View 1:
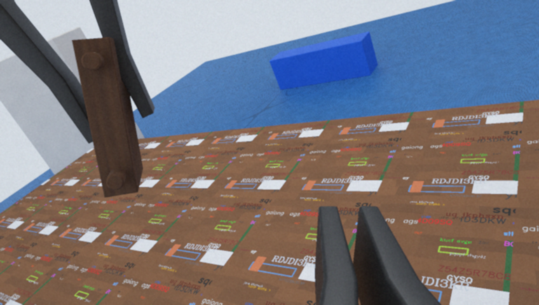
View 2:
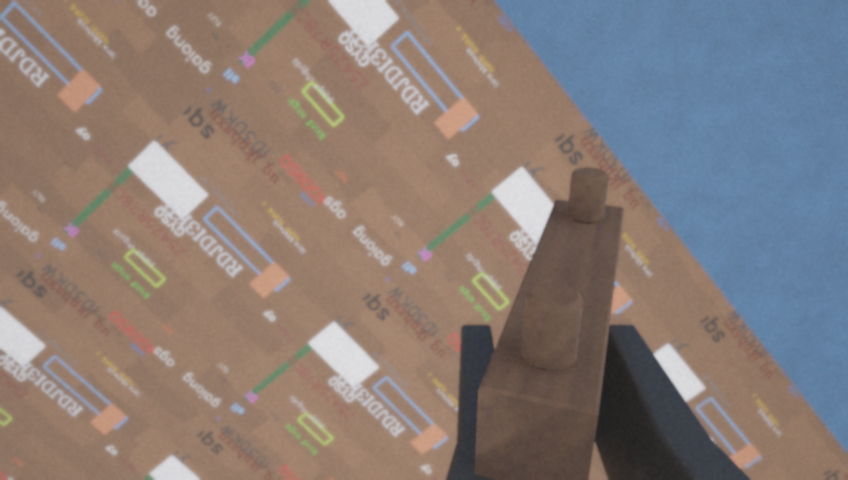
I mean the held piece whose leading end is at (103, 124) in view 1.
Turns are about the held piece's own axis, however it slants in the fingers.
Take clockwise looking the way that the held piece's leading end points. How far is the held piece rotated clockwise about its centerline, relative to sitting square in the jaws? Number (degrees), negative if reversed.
-19
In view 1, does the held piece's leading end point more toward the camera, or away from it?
Toward
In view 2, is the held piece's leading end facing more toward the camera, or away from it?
Toward
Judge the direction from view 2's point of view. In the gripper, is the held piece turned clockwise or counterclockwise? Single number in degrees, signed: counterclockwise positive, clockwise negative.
-19
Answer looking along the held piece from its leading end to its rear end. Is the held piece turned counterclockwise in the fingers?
No
